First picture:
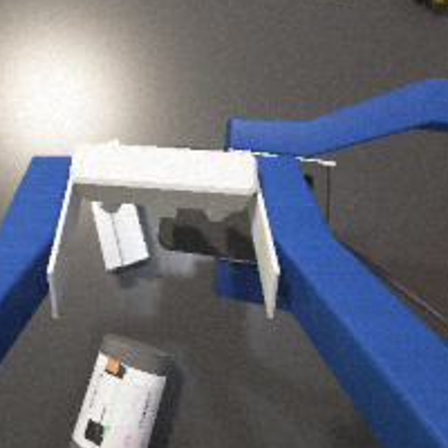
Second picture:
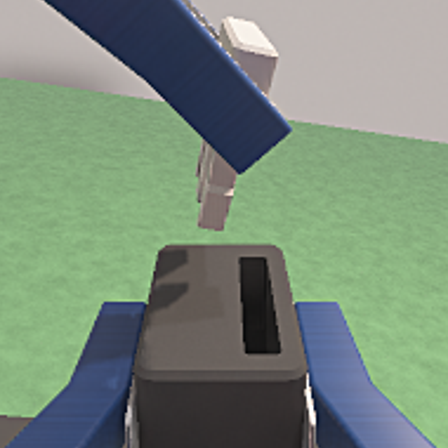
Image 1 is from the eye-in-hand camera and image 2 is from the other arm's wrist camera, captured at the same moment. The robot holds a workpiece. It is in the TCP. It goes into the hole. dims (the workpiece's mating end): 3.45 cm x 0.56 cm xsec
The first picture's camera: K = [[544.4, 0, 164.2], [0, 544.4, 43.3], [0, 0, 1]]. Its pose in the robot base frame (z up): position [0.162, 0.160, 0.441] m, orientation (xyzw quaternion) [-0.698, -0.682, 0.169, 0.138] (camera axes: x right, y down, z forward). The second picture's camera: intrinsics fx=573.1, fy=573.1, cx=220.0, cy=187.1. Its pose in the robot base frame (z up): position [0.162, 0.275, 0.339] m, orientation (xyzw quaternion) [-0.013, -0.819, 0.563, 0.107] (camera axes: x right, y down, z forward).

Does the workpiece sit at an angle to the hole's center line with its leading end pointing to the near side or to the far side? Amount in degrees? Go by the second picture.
far side, 1 deg

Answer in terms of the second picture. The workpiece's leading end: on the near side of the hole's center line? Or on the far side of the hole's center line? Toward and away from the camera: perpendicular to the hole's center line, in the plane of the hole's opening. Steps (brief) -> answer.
Leading end at [207, 198], hole at [257, 298]
Gap along the axis ≈ 11.9 mm
Pushed straight in, it lands at [208, 244]
Its miss has a component of 53.8 px to the far side
Scale that way ≈ 2.27 px/mm
Offset = 53.8 / 2.27 = 23.7 mm
Answer: far side

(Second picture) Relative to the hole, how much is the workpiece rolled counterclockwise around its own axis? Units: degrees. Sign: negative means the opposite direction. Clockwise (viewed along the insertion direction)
3

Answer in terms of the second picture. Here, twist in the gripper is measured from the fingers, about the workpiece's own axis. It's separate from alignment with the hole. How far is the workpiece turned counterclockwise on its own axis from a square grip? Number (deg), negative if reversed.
-4

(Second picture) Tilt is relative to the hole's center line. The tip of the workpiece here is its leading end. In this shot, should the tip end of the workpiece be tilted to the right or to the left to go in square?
It should be tilted to the right.

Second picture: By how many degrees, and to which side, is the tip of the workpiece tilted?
13° to the left
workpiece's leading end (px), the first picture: [163, 206]
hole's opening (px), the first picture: [251, 179]
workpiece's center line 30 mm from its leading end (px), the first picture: [163, 178]
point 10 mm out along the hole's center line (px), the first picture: [255, 178]
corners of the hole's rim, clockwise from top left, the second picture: [238, 256], [266, 256], [282, 355], [244, 355]
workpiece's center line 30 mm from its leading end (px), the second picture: [237, 73]
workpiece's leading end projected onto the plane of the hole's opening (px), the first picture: [165, 206]
